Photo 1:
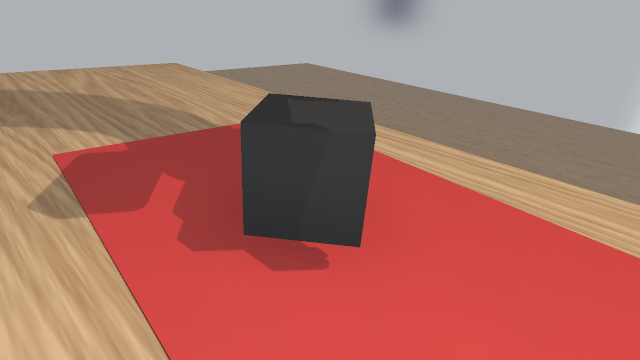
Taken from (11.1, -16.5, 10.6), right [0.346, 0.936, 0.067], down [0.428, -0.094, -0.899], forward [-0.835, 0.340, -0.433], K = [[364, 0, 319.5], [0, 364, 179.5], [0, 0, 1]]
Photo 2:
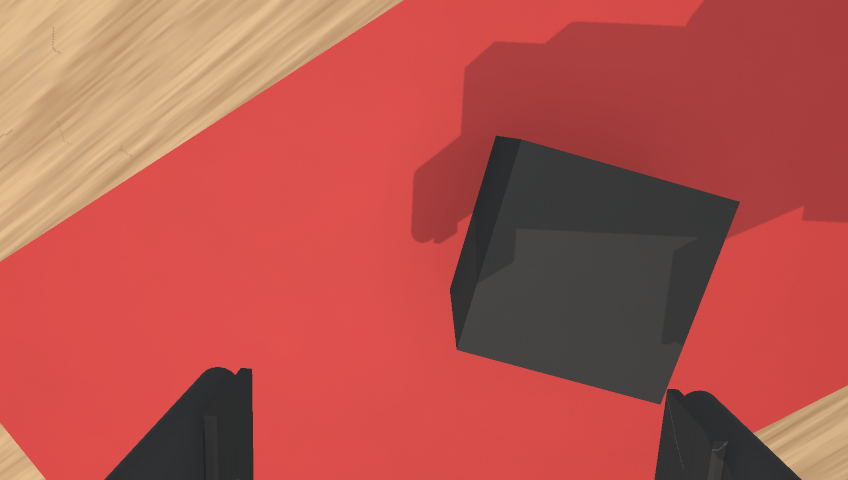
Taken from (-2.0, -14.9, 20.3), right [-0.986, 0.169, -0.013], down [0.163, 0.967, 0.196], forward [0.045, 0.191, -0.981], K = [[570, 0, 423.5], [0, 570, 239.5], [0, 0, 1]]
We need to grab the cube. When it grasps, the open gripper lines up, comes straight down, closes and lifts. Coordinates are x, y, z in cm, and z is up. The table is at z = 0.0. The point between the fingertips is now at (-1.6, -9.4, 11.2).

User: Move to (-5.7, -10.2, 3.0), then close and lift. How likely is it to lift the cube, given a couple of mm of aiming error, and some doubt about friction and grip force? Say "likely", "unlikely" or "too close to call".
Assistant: likely

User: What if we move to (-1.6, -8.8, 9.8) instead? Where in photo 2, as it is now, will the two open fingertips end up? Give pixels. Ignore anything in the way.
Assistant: (281, 423) and (633, 440)

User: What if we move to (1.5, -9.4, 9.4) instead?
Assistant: (135, 409) and (475, 425)
